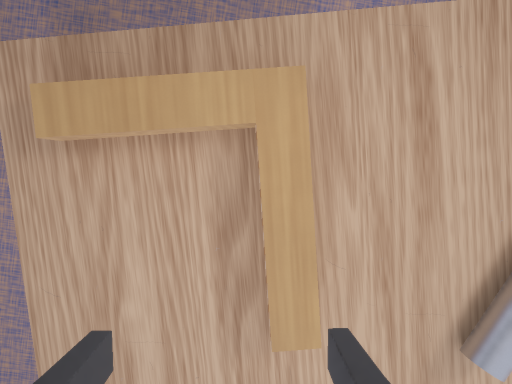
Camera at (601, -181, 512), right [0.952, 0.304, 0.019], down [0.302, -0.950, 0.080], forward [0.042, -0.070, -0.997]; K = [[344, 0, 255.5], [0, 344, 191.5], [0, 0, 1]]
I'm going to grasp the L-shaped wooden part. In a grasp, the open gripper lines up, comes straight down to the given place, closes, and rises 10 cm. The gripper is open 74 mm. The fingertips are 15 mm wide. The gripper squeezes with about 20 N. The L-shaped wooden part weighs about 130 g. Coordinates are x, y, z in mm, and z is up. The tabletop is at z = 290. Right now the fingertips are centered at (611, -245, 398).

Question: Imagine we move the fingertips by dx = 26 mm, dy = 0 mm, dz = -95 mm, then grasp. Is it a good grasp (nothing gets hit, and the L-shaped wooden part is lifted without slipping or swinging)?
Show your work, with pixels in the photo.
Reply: Open fingertips: (214, 280) and (333, 279)
Their height above the table: 14 mm
Way in: clear.
The fingers overlap it by 12 mm from their tips.
Width at the pads: 30 mm
Once gripped, the pads press on it head-on.
Weight: about 130 g
Center of mass: (228, 167), 80 mm horizontally from the middle of where it's gripped
The pads can hold that.
Answer: Yes.
